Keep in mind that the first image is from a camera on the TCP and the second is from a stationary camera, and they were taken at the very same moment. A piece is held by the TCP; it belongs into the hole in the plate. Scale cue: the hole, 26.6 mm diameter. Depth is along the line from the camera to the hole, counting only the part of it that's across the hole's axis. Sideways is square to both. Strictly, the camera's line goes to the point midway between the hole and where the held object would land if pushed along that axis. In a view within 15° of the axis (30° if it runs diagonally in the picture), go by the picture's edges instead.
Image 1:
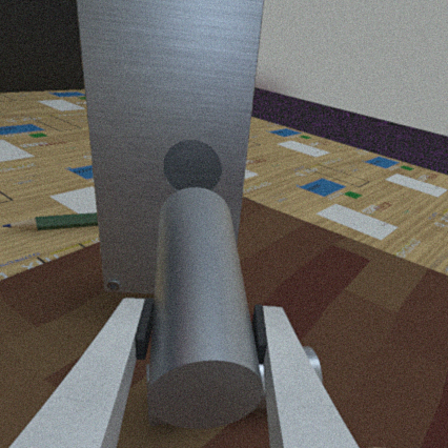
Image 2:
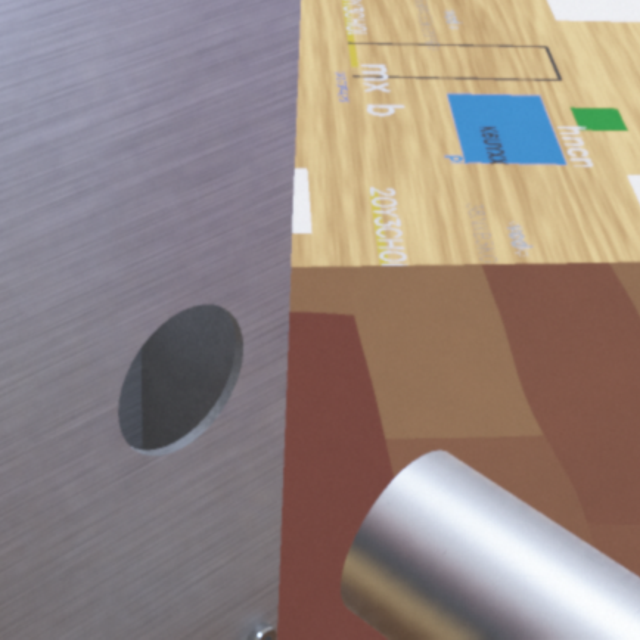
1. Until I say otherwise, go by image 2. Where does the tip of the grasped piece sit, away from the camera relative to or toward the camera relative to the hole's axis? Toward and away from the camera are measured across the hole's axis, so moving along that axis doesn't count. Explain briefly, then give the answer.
Image 2: tip at (400, 531), hole at (182, 380)
Image 1: tip at (195, 219), hole at (192, 169)
Let g be the gap along the axis, d the offset away from image 2's camera, and s the offset downward in image 2
s ≈ 0.4 mm
In image 2 it looks 37.8 mm out along the axis: 0.79 g + 0.61 d = 37.8
In image 1 it looks 3.6 mm across the axis (right is positive): 0.74 d - 0.67 s = 3.6
Solving: g = 43.8 mm, d = 5.2 mm
=> away
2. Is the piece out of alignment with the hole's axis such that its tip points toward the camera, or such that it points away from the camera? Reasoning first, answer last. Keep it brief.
Tip at (400, 531)
20 mm back along its center line: (515, 611)
If it were straight, that would be at (510, 606)
The difference has a component of 8.0 px away from the camera
At about 3.2 px/mm, that's 8.0 / 3.2 = 2.5 mm
Its tail end leans asin(2.5 / 20) = 7° that way, so its tip points toward the camera
=> toward
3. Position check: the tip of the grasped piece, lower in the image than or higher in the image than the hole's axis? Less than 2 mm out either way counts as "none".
none
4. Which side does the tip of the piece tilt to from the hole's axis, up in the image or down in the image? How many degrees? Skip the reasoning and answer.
up, 1 deg
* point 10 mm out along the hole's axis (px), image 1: (191, 176)
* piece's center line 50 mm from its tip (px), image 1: (201, 313)
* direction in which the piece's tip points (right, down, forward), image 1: [-0.15, -0.63, 0.76]
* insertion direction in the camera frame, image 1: [-0.09, -0.55, 0.83]
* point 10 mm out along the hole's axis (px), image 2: (224, 409)
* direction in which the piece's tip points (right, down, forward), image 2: [-0.71, -0.39, 0.58]
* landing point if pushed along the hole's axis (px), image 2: (197, 393)
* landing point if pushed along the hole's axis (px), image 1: (199, 178)
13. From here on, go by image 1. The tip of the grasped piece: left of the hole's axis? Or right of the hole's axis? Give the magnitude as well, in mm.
right, 3.5 mm
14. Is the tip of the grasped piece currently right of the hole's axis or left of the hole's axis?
right
